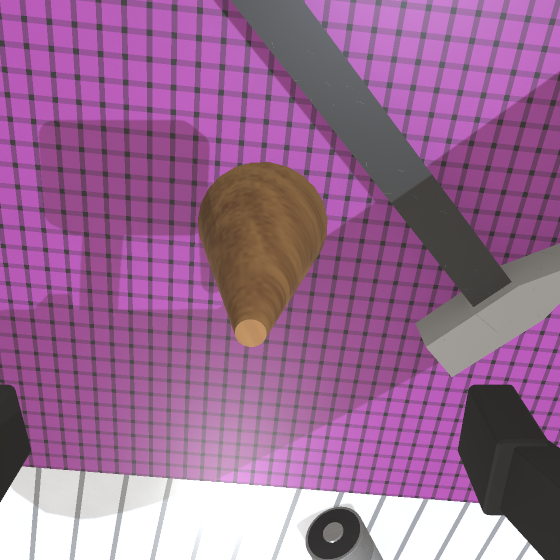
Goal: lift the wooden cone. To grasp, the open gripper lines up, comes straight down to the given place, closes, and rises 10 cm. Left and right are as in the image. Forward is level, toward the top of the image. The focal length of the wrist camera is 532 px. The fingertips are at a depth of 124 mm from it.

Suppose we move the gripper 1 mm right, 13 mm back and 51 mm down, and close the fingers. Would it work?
No

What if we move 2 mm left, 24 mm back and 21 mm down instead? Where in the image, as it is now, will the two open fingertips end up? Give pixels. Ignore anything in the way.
(67, 437) and (421, 437)

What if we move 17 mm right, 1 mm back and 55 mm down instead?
(149, 311) and (462, 311)
